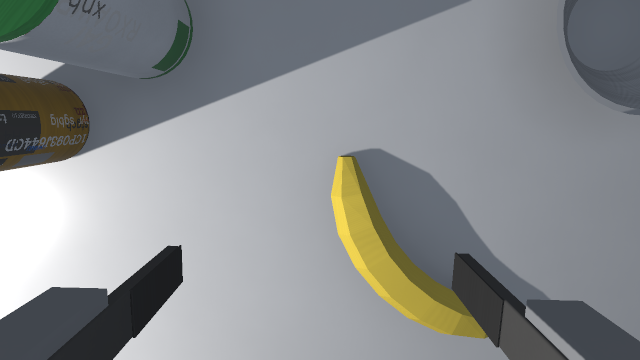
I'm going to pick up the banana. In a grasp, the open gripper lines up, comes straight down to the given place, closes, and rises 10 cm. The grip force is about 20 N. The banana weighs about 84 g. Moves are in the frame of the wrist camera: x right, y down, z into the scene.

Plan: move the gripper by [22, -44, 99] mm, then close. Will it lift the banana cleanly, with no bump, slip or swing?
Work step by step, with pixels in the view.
Open fingertips: [270, 163] and [432, 167]
Their height above the table: 4 mm
Way in: clear.
The fingers overlap it by 13 mm from their tips.
Width at the pads: 19 mm
Once gripped, the pads press on it about 15° from head-on.
Weight: about 84 g
Center of mass: [404, 271], 79 mm horizontally from the middle of where it's gripped
The pads can hold that.
Answer: Yes
